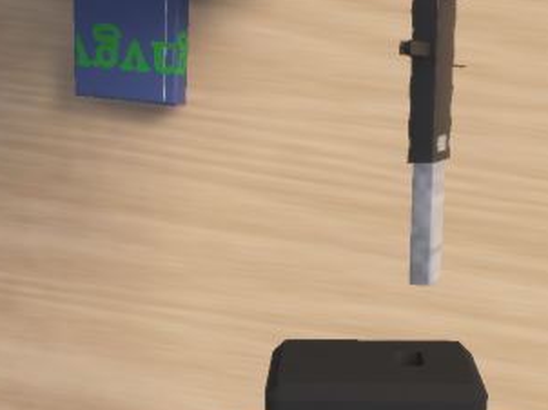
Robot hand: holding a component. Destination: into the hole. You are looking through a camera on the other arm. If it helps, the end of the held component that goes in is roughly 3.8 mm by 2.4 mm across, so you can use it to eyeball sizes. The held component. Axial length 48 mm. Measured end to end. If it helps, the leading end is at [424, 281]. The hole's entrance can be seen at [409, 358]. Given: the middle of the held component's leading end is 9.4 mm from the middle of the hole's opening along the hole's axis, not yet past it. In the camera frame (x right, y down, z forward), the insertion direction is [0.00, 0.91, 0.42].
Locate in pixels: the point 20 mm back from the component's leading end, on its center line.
[432, 68]
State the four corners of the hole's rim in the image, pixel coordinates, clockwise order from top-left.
[394, 351], [421, 351], [425, 366], [397, 365]
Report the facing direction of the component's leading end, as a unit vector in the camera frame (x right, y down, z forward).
[0.01, 0.94, 0.35]
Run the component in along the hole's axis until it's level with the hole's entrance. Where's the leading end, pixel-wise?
[419, 368]
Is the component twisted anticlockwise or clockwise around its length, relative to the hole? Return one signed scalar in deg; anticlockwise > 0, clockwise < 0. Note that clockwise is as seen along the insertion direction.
-20.5
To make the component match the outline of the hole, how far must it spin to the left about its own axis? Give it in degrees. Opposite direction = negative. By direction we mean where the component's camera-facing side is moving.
-20.5
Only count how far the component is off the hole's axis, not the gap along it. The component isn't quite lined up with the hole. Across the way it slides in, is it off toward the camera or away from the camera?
toward
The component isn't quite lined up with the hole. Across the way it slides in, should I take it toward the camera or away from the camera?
away
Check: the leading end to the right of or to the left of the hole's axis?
right
